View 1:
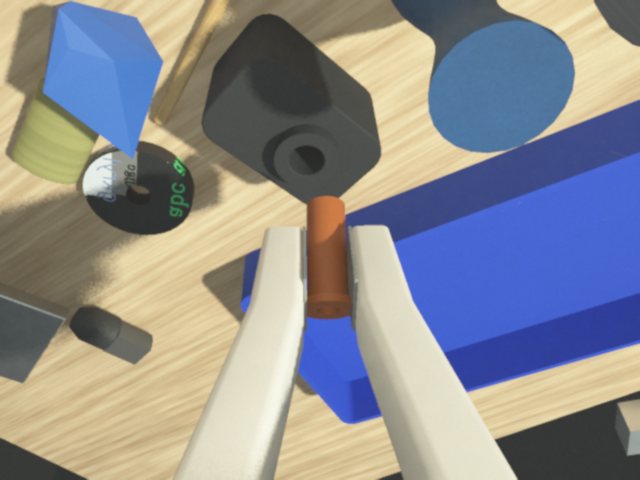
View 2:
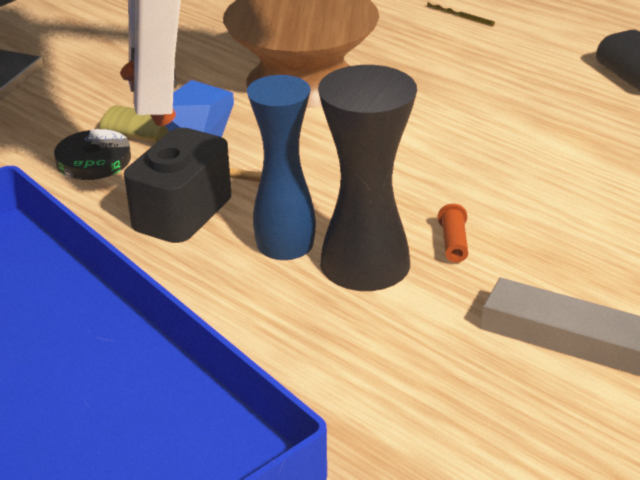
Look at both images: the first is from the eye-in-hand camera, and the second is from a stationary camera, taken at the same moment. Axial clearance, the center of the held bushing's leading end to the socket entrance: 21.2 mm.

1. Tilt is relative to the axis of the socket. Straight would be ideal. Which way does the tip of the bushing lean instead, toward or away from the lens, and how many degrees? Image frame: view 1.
Toward the lens, 22°
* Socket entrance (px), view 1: (306, 161)
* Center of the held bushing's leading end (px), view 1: (325, 205)
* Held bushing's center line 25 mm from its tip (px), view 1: (327, 293)
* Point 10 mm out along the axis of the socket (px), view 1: (306, 181)
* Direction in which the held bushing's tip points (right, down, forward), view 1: [-0.02, -0.90, 0.44]
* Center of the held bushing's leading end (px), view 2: (165, 118)
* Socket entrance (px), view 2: (168, 153)
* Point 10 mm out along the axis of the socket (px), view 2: (166, 134)
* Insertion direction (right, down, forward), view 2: [0.01, 0.80, 0.60]
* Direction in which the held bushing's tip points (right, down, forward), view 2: [0.37, 0.69, 0.62]
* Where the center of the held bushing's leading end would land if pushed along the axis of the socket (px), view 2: (170, 158)
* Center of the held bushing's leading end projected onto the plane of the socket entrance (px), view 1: (323, 160)
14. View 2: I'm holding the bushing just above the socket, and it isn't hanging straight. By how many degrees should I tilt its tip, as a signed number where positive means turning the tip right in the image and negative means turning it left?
-22°
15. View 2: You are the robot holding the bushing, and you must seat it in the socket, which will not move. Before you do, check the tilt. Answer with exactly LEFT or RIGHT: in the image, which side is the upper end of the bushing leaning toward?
LEFT
